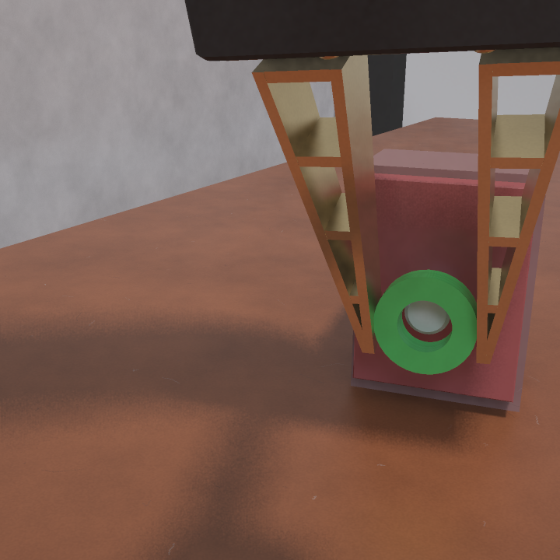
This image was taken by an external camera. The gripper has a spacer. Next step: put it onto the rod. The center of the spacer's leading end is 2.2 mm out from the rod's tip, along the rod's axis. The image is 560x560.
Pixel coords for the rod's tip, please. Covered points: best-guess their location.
(426, 314)
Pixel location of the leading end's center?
(428, 317)
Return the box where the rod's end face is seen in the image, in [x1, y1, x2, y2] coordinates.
[407, 296, 446, 332]
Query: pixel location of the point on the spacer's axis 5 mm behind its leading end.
(426, 322)
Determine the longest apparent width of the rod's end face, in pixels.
39
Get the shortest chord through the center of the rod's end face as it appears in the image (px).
35
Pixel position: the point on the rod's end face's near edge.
(433, 297)
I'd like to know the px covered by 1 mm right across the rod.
3.2
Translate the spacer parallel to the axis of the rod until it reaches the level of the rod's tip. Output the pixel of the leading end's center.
(429, 315)
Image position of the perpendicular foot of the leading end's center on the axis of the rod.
(425, 316)
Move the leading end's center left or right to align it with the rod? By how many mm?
0.8 mm left
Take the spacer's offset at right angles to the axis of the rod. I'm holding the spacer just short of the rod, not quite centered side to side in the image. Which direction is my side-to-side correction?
Leftward.
